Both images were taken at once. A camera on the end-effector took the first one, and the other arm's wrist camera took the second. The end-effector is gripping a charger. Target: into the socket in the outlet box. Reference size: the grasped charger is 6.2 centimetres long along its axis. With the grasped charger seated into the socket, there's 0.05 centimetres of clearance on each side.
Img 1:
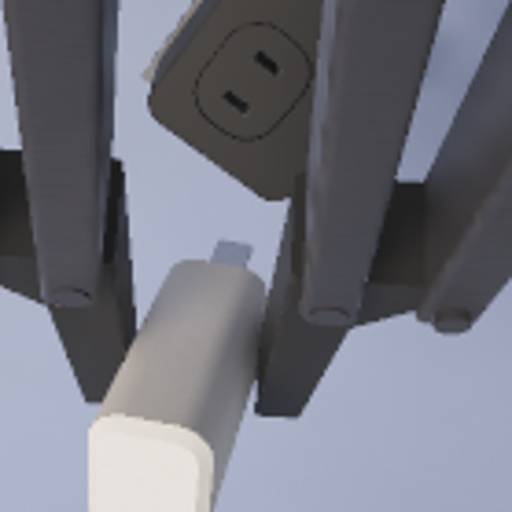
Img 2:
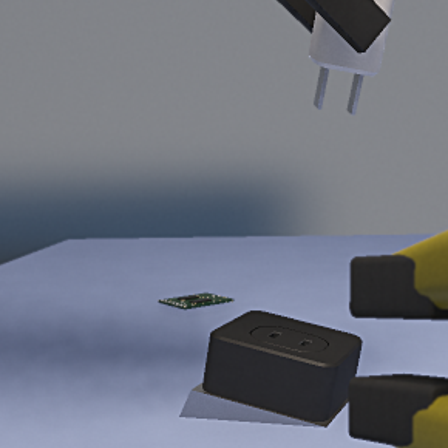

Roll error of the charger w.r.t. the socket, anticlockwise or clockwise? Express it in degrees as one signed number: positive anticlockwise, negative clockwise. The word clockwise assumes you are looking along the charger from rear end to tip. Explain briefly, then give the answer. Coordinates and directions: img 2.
Across its tip, its midline runs from [315, 107] to [352, 113]
Matched to the socket, that would run from [315, 105] to [352, 115]
So it's rolled about 33° anticlockwise
=> 33
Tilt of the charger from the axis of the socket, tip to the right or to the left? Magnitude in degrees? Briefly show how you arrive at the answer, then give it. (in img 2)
Tip at [334, 110]
20 mm back along its center line: [345, 54]
If it were straight, that would be at [344, 53]
The difference has a component of 1.4 px to the right
At about 2.86 px/mm, that's 1.4 / 2.86 = 0.5 mm
Its rear end leans asin(0.5 / 20) = 1° that way, so its tip points to the left
=> Left, 1°
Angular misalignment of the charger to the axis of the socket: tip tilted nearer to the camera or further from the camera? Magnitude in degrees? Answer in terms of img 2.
Further, 9°
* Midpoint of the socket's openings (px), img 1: [252, 83]
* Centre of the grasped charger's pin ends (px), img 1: [233, 274]
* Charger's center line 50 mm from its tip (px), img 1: [166, 442]
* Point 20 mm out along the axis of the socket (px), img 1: [249, 116]
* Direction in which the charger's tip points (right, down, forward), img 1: [0.20, -0.62, 0.76]
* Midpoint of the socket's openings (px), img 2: [289, 338]
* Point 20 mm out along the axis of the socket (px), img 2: [298, 288]
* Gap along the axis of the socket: 86.9 mm
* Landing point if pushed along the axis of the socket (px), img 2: [293, 339]
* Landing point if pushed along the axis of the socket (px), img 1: [251, 90]
